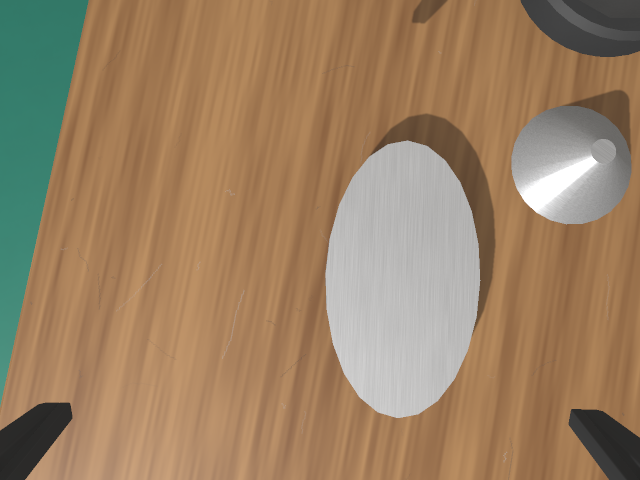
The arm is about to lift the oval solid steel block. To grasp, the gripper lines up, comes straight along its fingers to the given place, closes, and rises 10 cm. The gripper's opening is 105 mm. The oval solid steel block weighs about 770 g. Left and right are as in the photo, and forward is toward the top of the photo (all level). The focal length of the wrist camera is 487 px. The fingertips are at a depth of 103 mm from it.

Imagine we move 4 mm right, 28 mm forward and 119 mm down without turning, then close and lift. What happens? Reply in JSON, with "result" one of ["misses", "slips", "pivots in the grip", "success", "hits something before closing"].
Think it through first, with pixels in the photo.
Open fingertips: [216, 271] and [445, 274]
Their height above the table: 9 mm
Way in: a finger hits the oval solid steel block at [452, 282].
Answer: {"result": "hits something before closing"}

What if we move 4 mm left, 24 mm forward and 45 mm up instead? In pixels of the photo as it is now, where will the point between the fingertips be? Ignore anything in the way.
[286, 321]

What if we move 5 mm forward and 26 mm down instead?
[320, 363]

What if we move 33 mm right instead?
[477, 412]

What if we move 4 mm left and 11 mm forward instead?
[301, 358]

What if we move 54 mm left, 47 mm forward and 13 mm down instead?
[97, 201]

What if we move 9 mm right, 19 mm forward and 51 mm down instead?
[349, 303]

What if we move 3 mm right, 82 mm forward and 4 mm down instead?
[332, 42]

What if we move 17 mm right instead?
[398, 412]
